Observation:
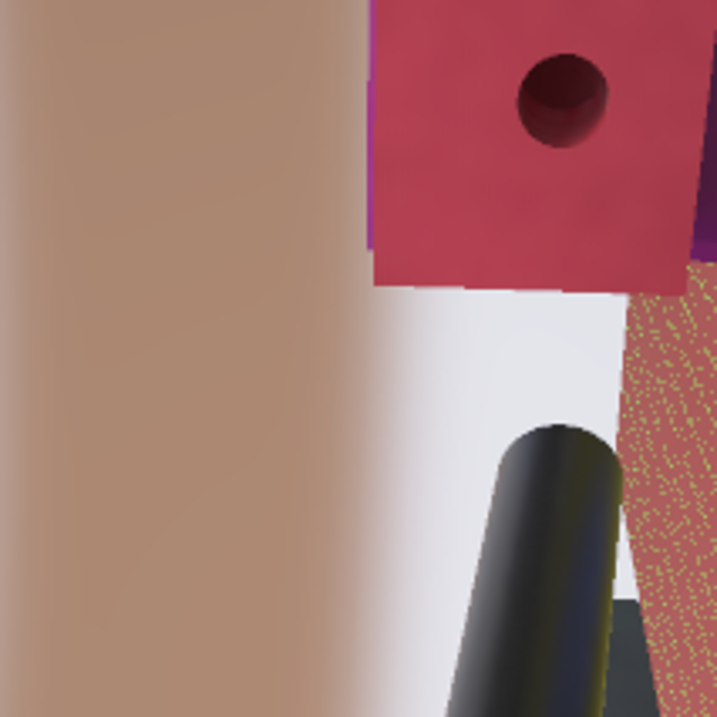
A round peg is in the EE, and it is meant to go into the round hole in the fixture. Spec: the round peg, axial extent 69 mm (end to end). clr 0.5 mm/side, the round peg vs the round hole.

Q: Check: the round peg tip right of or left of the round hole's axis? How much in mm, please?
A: Left, 0.5 mm

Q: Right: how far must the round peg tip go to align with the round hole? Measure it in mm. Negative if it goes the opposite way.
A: 0.5

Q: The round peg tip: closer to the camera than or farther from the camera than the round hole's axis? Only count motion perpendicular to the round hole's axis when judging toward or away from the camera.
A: Farther

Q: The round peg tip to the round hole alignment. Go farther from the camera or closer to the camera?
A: Closer

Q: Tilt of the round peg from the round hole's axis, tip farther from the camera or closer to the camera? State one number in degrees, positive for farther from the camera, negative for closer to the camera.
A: -3

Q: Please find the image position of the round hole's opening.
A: (563, 101)

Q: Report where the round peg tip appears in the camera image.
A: (561, 473)

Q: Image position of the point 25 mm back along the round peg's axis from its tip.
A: (531, 667)

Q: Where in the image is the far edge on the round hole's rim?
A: (563, 147)

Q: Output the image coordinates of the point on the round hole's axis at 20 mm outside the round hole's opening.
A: (564, 154)

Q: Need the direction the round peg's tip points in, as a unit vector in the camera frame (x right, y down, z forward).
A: [0.18, -0.59, 0.78]

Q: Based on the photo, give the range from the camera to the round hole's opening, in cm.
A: 20.1 cm

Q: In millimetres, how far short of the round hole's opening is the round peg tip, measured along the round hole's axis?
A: Hard to tell when looking along the axis: about 64 to 85 mm. A side view would settle it.

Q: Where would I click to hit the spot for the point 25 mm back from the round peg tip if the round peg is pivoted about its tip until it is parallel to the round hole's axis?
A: (562, 653)

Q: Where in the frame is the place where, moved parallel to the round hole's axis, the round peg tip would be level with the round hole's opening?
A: (559, 157)
